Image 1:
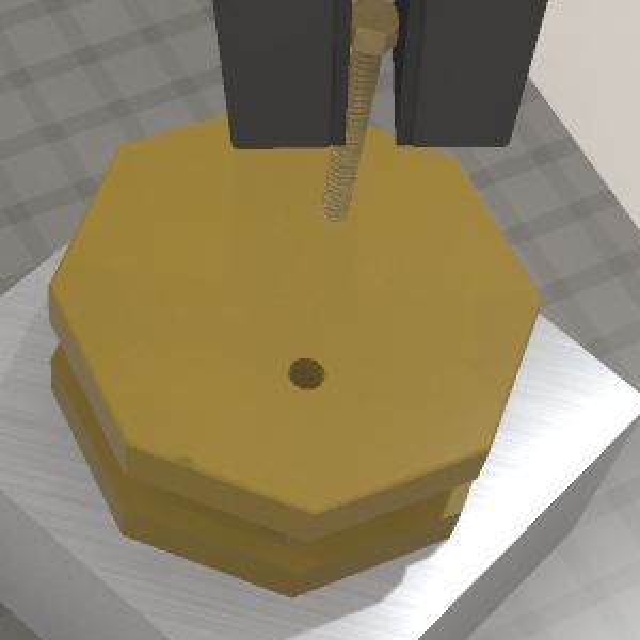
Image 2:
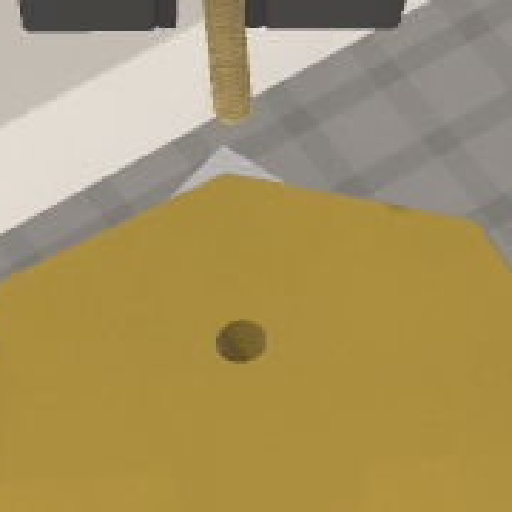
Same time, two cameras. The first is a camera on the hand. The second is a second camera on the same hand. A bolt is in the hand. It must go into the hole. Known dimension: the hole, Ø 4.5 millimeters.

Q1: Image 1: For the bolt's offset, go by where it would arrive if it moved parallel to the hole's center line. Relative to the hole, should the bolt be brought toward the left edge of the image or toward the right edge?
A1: It should be brought toward the right edge.
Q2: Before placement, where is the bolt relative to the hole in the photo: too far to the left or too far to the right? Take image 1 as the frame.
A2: It's too far to the left.
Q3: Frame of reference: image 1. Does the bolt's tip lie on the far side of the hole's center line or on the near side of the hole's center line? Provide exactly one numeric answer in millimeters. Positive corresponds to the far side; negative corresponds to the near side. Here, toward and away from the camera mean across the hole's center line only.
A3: -1
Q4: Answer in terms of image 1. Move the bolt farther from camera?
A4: Yes
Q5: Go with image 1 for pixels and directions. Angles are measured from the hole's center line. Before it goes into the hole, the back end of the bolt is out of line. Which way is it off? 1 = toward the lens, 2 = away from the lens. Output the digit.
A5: 2
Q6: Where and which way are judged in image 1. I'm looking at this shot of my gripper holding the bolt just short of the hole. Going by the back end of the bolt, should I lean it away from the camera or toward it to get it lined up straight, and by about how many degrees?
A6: Toward the camera, 4°
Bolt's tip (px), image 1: (334, 214)
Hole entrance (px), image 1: (306, 373)
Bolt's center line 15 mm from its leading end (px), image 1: (358, 96)
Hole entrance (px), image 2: (241, 341)
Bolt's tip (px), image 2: (233, 109)
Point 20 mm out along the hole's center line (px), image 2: (226, 192)
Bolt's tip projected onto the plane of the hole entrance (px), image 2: (253, 335)
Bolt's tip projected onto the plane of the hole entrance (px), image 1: (297, 376)
